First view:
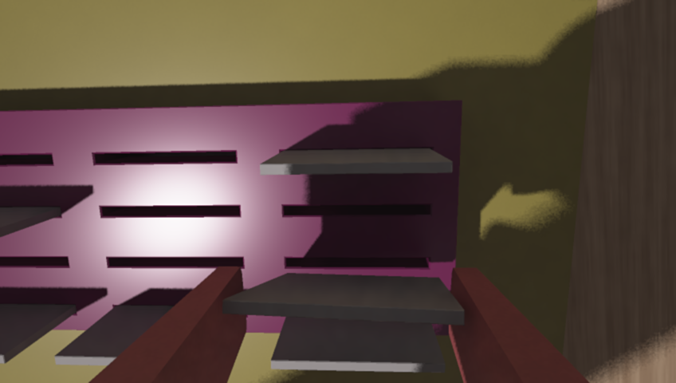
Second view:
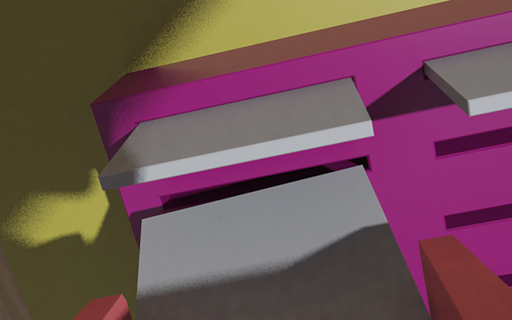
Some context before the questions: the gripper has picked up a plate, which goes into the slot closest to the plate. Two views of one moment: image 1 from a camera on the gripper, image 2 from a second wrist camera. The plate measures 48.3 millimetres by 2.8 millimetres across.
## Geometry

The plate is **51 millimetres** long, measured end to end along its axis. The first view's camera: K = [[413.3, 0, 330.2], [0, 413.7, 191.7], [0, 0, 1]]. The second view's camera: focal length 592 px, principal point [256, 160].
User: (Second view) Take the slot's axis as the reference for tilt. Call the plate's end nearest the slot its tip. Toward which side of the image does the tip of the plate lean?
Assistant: Left
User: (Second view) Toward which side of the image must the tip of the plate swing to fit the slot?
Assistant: Right
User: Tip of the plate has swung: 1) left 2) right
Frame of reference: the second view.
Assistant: 1
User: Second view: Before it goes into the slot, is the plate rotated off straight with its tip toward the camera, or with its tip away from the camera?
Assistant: It's rotated with its tip toward the camera.
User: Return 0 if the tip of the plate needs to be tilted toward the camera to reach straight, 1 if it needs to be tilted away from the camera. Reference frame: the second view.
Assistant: 1
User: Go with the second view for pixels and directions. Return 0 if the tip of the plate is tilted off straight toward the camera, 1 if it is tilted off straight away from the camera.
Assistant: 0
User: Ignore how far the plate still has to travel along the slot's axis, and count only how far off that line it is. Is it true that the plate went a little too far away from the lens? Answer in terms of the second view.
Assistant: No
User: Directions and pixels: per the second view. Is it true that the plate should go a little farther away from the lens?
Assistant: Yes
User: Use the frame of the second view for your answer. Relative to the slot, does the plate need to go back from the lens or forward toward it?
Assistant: Back from the lens, 1 mm.
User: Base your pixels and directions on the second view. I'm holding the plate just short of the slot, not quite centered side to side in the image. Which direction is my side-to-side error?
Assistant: Leftward.
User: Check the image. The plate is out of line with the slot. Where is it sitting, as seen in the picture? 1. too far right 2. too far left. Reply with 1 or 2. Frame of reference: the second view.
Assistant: 2
